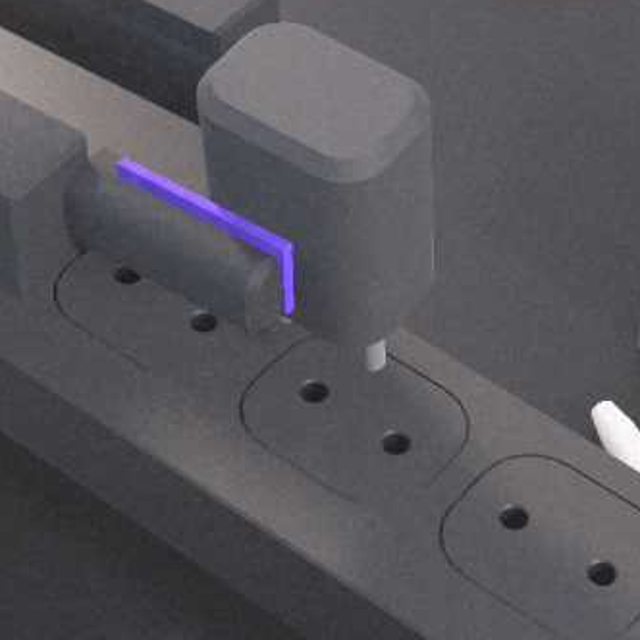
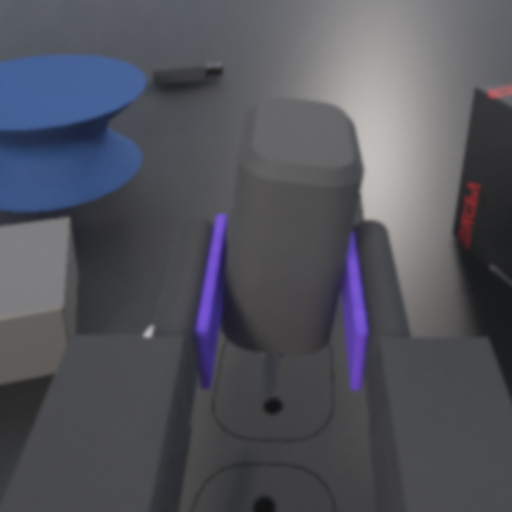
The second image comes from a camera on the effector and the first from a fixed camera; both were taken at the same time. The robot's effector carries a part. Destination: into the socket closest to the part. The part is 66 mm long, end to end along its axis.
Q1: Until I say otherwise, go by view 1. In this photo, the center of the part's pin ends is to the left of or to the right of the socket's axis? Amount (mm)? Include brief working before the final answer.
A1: Bottom at (330, 338), socket at (354, 416)
Gap along the axis ≈ 14.4 mm
Pushed straight in, it lands at (327, 390)
Its miss has a component of 28.0 px to the left
Scale that way ≈ 5.49 px/mm
Offset = 28.0 / 5.49 = 5.1 mm
Final answer: 5.1 mm left
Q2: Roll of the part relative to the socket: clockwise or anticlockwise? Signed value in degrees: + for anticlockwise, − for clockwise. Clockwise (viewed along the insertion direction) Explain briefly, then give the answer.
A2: Across its bottom, its midline runs from (278, 309) to (382, 367)
Matched to the socket, that would run from (280, 307) to (381, 369)
So it's rolled about 2° anticlockwise
Final answer: +2
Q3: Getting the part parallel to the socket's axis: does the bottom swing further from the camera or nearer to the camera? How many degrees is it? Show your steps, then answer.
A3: Bottom at (330, 338)
50 mm back along its center line: (317, 155)
If it were straight, that would be at (339, 137)
The difference has a component of 17.3 px nearer to the camera
At about 4.21 px/mm, that's 17.3 / 4.21 = 4.1 mm
Its tail end leans asin(4.1 / 50) = 5° that way, so its bottom points further from the camera
Final answer: 5° nearer
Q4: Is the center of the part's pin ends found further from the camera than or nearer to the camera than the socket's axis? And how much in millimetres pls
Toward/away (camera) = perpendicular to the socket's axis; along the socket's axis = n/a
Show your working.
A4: View 1: bottom at (330, 338), socket at (354, 416)
View 2: bottom at (267, 358), socket at (275, 376)
Let g be the gap along the axis, d the offset away from view 1's camera, and s the offset to the right in view 1
s ≈ -5.1 mm
In view 1 it looks 13.7 mm out along the axis: 0.64 g + 0.77 d + 0.01 s = 13.7
In view 2 it looks 4.2 mm out along the axis: 0.68 g - 0.41 d + 0.61 s = 4.2
Solving: g = 14.3 mm, d = 5.9 mm
Final answer: 5.9 mm further
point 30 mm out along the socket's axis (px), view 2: (276, 289)
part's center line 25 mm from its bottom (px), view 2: (279, 281)
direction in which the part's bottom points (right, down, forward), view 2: [-0.14, 0.90, 0.41]
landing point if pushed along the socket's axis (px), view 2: (267, 399)
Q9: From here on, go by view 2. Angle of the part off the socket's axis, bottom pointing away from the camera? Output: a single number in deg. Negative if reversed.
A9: +1
